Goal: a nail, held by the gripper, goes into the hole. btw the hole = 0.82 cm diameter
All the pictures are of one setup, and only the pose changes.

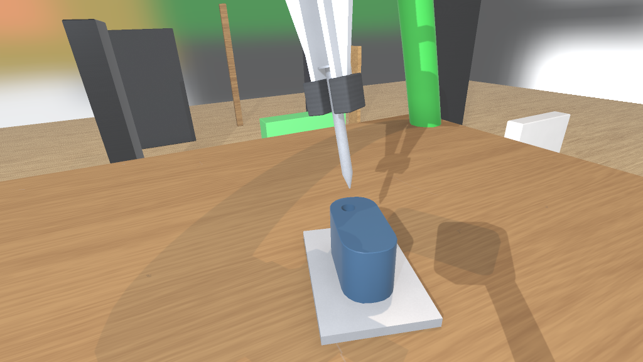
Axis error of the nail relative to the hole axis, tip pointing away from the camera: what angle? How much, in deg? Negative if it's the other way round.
-5
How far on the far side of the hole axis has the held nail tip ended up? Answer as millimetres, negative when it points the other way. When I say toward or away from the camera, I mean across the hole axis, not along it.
4.8
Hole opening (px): [348, 207]
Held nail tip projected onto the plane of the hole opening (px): [349, 203]
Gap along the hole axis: 10.1 mm

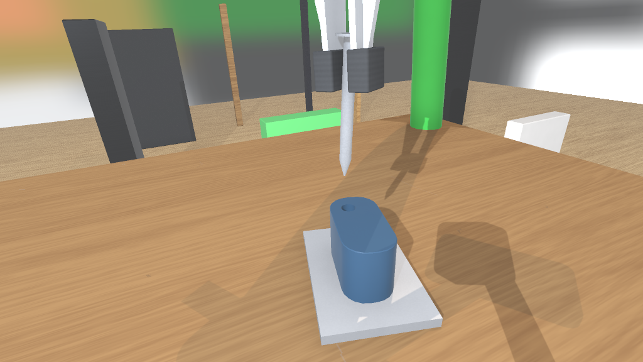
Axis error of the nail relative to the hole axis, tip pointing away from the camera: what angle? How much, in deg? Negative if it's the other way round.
2
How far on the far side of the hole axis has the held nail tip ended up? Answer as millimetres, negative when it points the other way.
-7.7
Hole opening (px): [348, 207]
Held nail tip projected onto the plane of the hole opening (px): [344, 214]
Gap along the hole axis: 23.5 mm

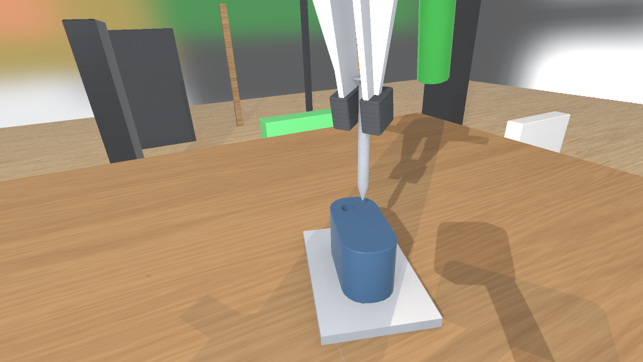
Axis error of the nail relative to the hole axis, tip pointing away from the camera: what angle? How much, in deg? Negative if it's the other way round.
0
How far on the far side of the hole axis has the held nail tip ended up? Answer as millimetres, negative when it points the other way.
1.3
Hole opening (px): [348, 207]
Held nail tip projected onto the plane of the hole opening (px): [362, 206]
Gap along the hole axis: 4.5 mm

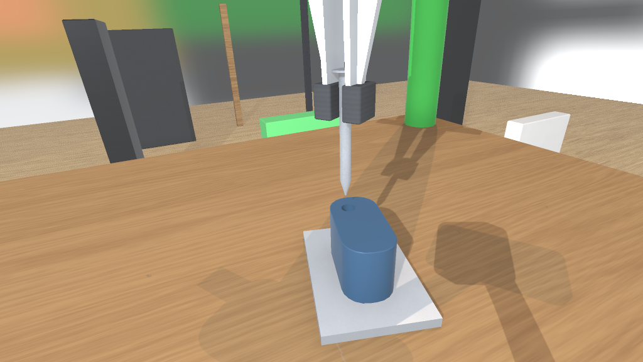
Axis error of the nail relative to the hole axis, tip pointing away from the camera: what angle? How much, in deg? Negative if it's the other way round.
0
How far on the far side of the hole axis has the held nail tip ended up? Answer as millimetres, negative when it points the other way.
0.2
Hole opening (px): [348, 207]
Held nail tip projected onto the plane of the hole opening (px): [345, 207]
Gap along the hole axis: 8.1 mm
